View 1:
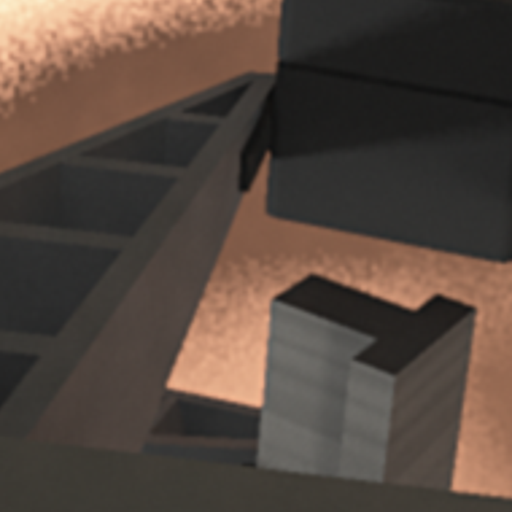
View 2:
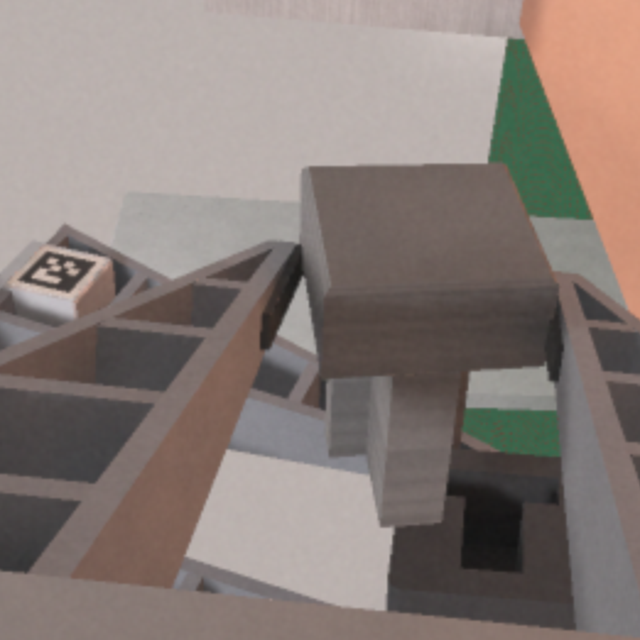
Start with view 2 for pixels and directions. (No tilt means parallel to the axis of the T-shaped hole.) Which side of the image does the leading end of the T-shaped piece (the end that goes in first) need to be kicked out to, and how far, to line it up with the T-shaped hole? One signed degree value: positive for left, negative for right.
-2°
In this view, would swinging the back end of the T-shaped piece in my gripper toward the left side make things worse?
No
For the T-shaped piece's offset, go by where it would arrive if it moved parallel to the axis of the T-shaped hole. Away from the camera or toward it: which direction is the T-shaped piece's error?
Toward the camera.
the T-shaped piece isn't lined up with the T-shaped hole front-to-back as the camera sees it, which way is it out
forward, toward the camera
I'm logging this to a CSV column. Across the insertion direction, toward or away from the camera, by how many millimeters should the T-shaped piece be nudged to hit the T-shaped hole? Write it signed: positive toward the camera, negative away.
-1.9
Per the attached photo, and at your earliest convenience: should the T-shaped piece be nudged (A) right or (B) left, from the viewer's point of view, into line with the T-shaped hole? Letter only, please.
A
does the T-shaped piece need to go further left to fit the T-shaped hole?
no
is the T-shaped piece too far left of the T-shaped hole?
yes
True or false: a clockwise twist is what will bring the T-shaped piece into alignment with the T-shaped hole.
True
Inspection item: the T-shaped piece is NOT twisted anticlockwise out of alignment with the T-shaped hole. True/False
False
